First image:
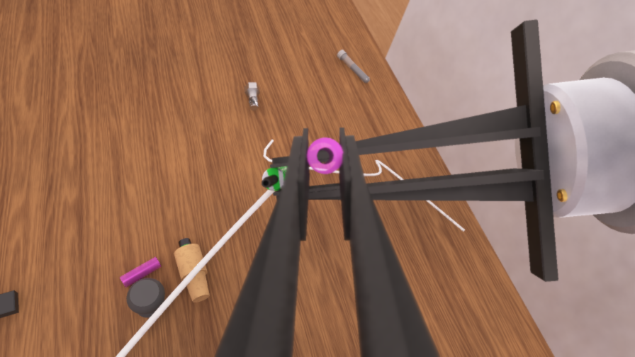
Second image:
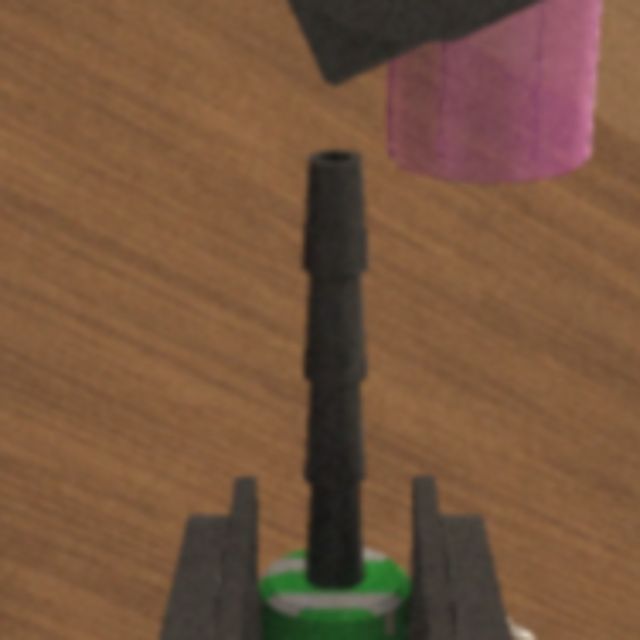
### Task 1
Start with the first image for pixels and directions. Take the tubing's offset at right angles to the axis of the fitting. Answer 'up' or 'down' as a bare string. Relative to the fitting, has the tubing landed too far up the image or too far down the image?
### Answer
up
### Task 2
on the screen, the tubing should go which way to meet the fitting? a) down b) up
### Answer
a
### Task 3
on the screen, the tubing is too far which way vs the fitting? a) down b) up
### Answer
b
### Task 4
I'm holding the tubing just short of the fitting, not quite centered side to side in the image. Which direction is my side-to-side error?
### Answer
Rightward.
